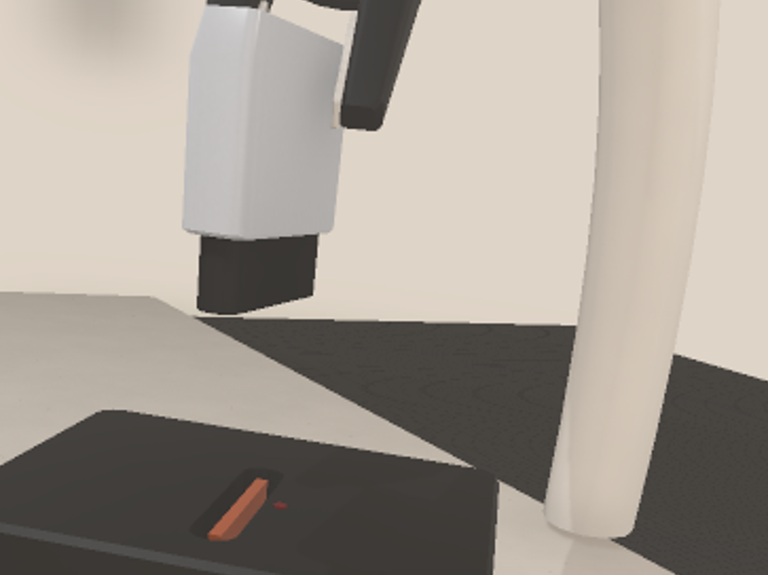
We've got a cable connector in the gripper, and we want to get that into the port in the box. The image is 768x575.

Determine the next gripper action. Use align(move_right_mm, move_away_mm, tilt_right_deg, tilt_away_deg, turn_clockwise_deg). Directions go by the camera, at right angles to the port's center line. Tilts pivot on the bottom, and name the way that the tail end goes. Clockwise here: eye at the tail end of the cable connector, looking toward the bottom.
align(-0.4, -11.8, 0, 0, -10)
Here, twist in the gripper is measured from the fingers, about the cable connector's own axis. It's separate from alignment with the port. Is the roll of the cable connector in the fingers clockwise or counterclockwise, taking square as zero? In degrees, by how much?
clockwise, 17.1°
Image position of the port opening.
(240, 500)
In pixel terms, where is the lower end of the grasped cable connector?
(259, 302)
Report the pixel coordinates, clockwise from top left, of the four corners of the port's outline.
(247, 465), (287, 472), (231, 543), (182, 534)
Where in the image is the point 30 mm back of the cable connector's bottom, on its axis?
(275, 94)
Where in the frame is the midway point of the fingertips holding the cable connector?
(285, 109)
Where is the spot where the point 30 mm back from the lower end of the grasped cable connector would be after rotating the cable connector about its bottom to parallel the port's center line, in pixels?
(277, 94)
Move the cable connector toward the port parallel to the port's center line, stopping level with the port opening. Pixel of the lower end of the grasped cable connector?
(245, 476)
